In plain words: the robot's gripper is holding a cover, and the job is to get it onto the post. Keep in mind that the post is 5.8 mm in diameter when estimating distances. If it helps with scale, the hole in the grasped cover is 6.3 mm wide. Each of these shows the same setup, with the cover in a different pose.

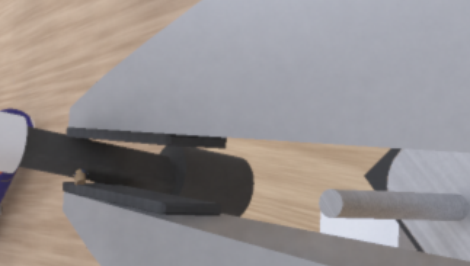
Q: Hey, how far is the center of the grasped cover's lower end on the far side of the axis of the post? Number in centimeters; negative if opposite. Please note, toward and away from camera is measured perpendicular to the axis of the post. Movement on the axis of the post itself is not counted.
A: -0.31
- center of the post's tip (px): (330, 203)

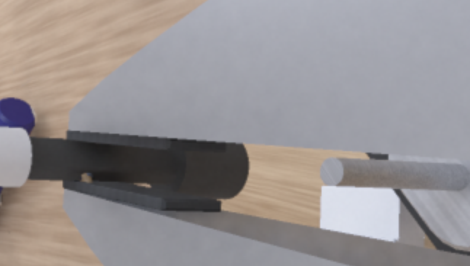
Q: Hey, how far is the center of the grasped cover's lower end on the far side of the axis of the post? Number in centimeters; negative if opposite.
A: 0.00
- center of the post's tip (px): (331, 171)

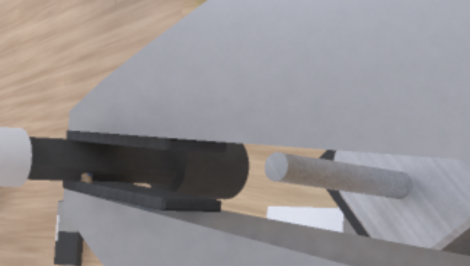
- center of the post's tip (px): (275, 166)

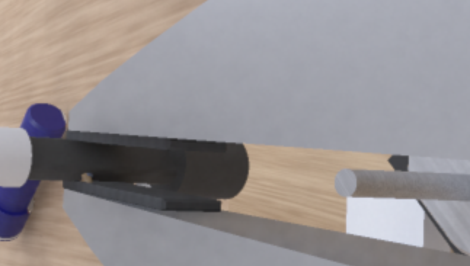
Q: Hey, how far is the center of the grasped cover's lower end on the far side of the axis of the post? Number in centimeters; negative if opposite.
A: -0.34
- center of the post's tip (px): (345, 182)
